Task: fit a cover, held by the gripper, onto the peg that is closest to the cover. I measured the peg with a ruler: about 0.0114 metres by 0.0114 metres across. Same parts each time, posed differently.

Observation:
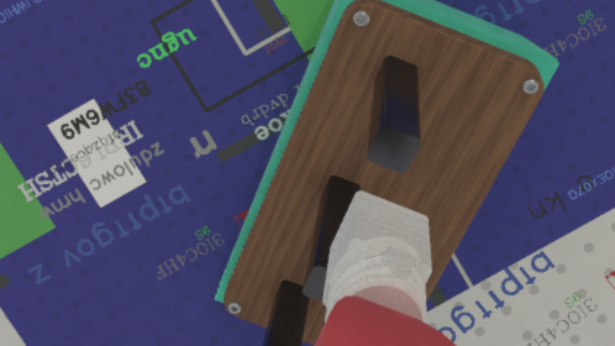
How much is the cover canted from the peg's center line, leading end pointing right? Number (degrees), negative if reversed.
-1

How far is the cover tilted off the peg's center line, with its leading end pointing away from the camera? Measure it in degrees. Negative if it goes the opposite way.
3

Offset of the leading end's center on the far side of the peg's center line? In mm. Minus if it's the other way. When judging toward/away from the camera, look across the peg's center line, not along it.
7.3

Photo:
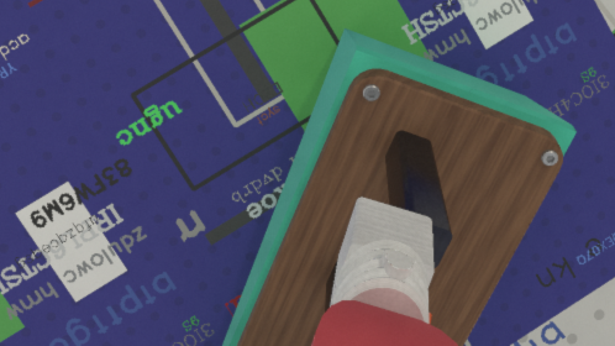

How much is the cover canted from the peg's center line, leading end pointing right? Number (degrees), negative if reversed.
5

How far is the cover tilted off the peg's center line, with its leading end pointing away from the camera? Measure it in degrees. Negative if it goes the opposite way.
3

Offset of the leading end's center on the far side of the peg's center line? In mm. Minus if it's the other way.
-5.2

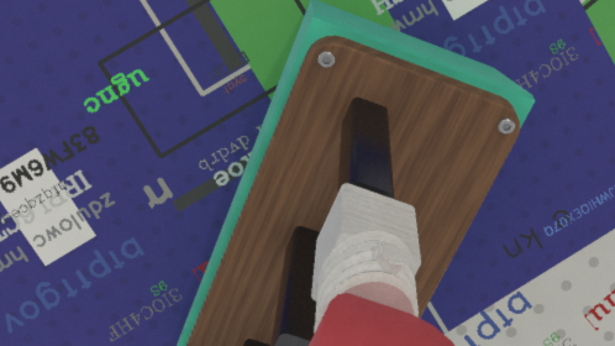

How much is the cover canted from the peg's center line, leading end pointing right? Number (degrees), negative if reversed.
0

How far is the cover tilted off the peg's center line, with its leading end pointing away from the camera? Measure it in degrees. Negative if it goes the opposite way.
0

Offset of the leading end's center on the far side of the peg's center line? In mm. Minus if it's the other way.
0.0

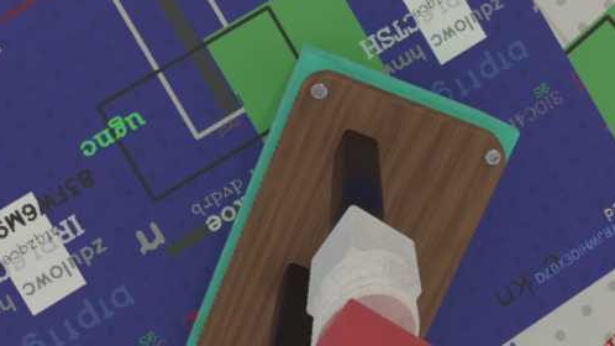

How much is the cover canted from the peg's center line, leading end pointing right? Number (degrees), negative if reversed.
0

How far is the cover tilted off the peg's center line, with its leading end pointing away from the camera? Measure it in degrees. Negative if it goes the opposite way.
0

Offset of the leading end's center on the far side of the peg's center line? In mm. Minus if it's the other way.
1.2
